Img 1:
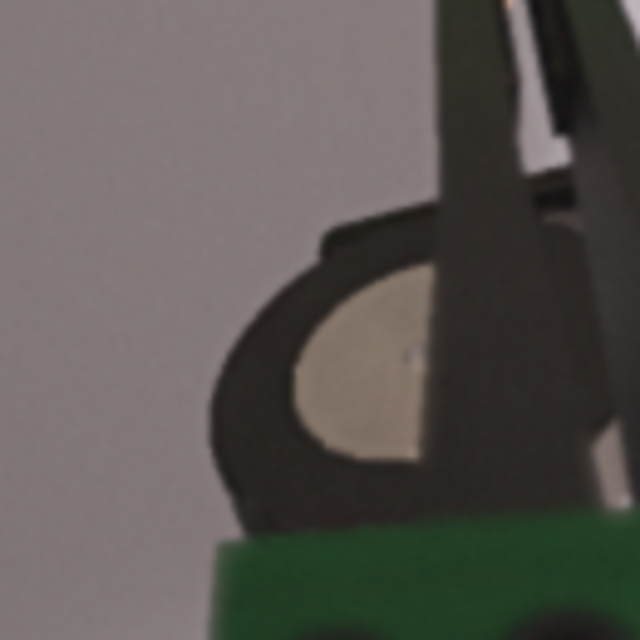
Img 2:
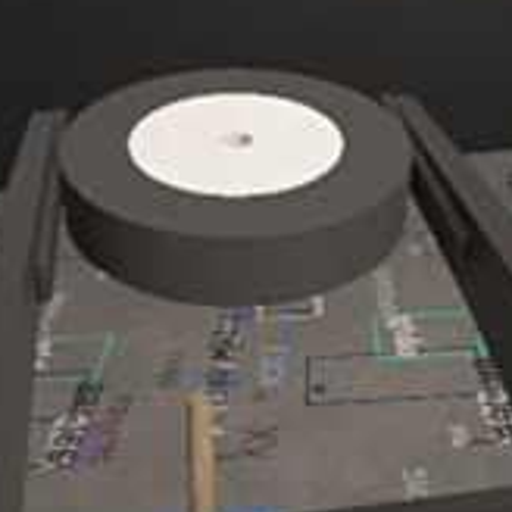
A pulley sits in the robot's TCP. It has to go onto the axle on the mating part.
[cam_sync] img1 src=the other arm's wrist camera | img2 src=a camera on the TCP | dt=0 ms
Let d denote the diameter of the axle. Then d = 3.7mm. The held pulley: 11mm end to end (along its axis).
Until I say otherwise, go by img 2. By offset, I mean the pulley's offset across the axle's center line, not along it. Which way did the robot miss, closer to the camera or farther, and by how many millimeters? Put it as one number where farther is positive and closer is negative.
+7.8 mm
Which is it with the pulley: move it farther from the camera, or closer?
Move it closer to the camera, 7.8 mm.
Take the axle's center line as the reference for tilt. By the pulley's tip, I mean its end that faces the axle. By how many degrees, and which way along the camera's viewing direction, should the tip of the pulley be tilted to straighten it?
13° toward the camera
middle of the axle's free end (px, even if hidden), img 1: [491, 118]
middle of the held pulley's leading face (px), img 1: [423, 352]
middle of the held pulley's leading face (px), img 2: [235, 205]
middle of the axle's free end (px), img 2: [199, 399]
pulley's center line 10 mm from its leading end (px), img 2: [235, 145]
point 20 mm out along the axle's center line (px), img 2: [196, 269]
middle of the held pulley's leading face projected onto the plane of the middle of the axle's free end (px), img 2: [238, 371]
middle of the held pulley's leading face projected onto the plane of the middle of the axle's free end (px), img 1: [419, 153]
